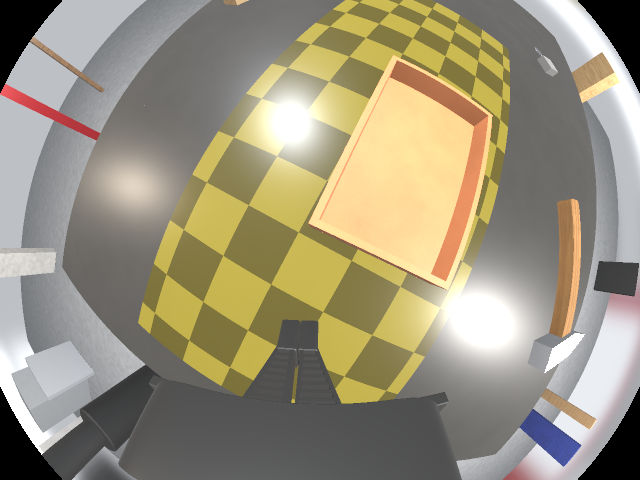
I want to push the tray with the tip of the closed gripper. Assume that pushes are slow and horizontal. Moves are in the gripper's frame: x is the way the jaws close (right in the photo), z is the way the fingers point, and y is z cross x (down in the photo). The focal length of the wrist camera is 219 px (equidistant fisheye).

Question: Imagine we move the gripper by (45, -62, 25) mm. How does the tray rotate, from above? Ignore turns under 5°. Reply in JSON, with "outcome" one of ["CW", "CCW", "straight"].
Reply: {"outcome": "straight"}
